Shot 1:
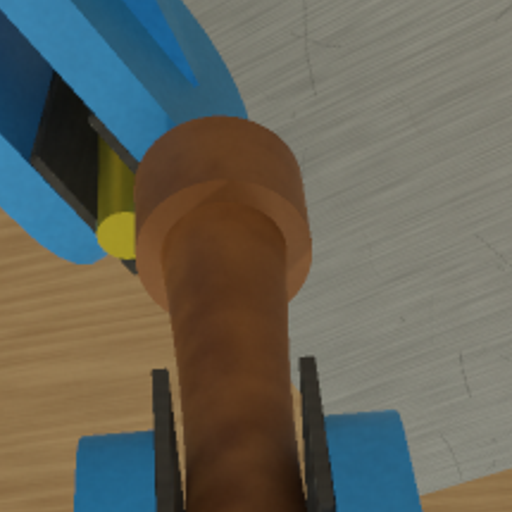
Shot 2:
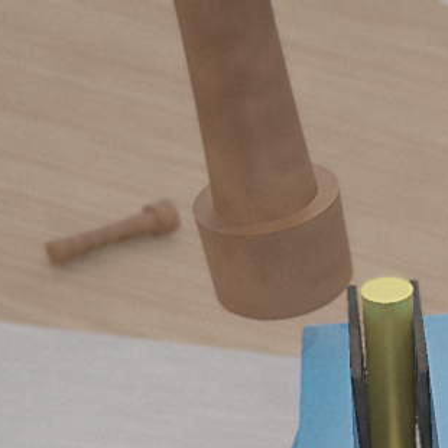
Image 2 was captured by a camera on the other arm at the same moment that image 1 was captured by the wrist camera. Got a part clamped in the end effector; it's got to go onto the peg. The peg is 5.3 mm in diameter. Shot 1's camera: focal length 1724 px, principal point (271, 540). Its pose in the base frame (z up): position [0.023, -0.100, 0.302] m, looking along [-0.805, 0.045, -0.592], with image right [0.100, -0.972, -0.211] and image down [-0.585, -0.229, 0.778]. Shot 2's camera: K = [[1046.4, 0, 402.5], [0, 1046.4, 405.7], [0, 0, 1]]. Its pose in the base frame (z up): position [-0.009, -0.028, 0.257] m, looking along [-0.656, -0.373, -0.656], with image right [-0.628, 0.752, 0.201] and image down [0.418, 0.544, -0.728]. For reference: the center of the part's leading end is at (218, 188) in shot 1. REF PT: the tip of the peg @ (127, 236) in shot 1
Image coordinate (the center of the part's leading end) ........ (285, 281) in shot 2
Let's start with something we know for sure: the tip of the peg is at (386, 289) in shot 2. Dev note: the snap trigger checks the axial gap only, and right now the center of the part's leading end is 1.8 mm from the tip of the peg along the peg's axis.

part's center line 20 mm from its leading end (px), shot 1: (231, 335)
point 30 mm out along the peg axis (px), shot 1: (124, 499)
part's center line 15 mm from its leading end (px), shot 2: (254, 143)
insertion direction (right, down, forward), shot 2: [0.03, 0.82, 0.58]
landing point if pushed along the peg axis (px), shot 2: (286, 296)
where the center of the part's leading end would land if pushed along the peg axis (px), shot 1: (217, 175)

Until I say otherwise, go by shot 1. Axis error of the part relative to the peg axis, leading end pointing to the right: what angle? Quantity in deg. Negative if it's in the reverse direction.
-1

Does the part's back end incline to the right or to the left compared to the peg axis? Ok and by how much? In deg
1° right

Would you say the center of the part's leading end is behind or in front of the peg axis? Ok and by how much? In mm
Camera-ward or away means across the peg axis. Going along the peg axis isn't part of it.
7 mm in front

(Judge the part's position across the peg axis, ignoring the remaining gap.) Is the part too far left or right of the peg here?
right

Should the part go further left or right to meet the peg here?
left

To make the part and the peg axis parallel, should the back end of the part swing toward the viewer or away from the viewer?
away

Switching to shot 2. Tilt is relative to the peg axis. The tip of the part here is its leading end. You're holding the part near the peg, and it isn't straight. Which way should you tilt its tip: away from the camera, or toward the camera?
toward

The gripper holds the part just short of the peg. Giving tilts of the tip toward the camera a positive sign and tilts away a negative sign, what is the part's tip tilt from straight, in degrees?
-4°
